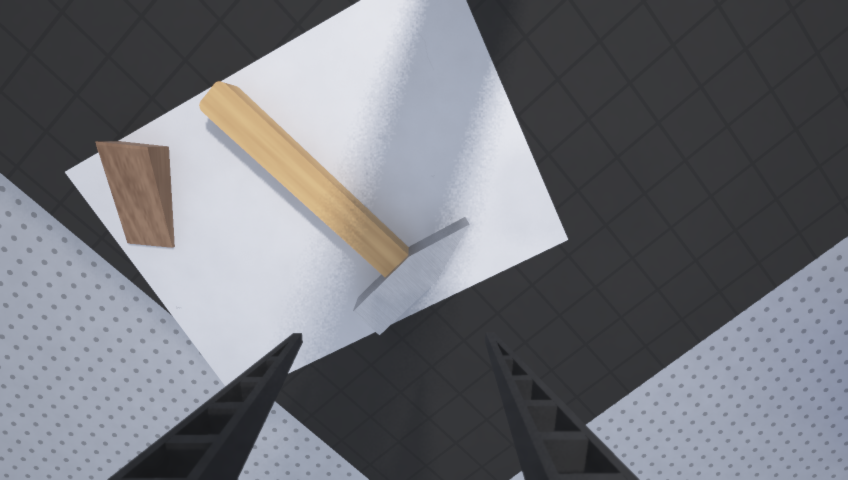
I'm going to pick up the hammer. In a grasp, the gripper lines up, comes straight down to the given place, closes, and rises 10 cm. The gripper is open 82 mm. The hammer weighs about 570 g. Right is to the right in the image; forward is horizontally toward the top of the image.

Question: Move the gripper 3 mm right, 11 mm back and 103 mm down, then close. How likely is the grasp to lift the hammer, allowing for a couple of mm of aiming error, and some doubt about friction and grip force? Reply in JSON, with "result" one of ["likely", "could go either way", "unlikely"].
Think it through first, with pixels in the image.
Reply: Open fingertips: (349, 278) and (463, 278)
Their height above the table: 35 mm
Way in: clear.
Between the pads: nothing. They close 7 mm short of it.
Answer: {"result": "unlikely"}
